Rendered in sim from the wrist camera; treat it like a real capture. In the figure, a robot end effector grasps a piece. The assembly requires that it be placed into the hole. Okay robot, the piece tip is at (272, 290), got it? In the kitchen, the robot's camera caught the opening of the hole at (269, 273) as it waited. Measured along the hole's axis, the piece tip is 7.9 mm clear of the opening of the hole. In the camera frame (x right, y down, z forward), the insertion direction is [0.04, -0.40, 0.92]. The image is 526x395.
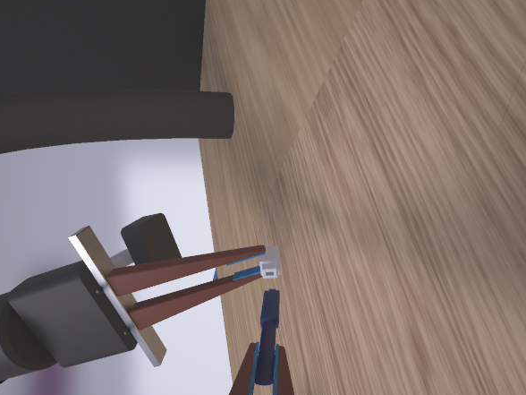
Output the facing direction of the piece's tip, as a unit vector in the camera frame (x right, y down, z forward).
[0.07, -0.27, 0.96]
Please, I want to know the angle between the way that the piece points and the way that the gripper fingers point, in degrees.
0
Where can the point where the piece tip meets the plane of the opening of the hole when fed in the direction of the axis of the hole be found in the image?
(272, 281)
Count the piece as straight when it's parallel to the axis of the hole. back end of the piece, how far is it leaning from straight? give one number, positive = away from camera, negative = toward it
-8°
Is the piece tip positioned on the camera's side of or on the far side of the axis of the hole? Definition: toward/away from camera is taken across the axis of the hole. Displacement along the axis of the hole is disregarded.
Far side
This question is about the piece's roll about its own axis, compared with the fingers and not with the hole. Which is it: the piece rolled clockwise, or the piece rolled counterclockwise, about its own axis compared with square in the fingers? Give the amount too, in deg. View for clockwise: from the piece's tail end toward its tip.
Unclear from this view: somewhere between 23 deg clockwise and 17 deg counterclockwise. A closer look or another angle would help.
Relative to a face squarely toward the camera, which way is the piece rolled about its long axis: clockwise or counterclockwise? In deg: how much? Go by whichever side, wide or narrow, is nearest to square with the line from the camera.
Can't tell exactly from this view: probably between 7 deg clockwise and 33 deg counterclockwise. I'd look again from closer, or from another side.
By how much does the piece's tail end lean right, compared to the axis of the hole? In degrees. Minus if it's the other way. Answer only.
-2
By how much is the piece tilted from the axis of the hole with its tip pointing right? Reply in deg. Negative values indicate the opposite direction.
2
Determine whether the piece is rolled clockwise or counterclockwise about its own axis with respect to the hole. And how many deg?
Hard to tell from this view: somewhere between 35 deg clockwise and 6 deg counterclockwise. A closer look or another angle would help.
